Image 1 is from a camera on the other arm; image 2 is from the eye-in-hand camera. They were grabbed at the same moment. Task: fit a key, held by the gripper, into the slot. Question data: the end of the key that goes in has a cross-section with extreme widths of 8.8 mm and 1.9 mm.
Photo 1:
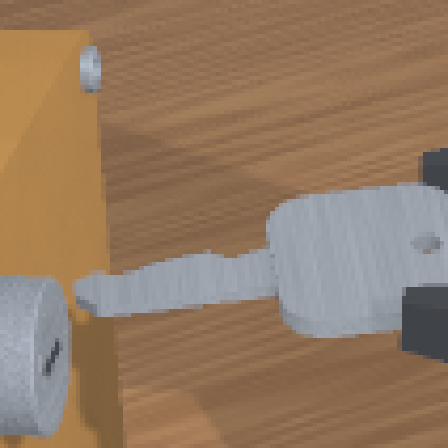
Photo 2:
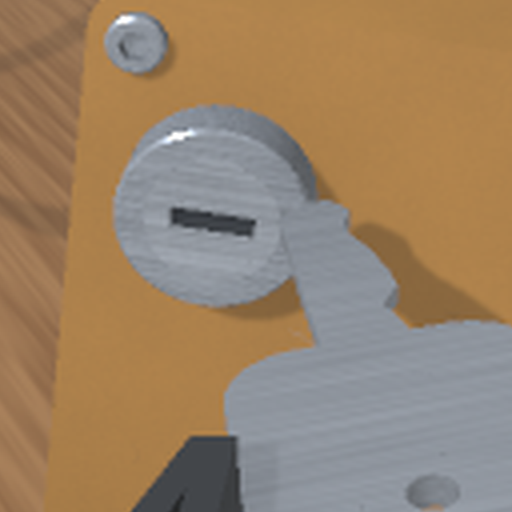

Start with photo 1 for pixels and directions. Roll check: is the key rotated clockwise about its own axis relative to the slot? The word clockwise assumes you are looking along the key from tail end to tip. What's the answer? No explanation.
No
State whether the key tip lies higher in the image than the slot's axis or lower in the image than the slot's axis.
Higher
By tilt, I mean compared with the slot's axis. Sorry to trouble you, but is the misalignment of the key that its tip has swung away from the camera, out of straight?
No
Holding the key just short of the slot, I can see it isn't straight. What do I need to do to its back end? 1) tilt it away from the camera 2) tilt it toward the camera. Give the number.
2
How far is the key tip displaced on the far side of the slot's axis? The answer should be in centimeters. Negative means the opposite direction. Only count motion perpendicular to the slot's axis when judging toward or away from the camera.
0.75
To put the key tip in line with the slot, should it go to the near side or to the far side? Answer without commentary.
Near side
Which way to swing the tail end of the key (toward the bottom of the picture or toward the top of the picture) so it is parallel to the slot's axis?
Down
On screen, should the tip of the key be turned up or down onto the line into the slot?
up
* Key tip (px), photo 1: (75, 293)
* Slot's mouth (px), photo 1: (52, 358)
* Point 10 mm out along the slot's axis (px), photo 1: (123, 361)
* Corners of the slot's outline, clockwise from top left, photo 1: (59, 334), (60, 348), (45, 382), (44, 367)
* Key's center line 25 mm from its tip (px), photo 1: (251, 272)
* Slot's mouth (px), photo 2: (212, 222)
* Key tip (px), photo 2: (316, 209)
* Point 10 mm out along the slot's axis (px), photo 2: (198, 268)
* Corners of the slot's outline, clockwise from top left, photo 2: (171, 206), (255, 219), (253, 237), (168, 224)
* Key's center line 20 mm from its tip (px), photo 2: (353, 304)
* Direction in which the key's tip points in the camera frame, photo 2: [-0.25, -0.35, 0.90]
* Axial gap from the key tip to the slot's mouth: 0.12 cm
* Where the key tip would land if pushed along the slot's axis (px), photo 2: (316, 204)
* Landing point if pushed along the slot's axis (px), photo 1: (67, 293)
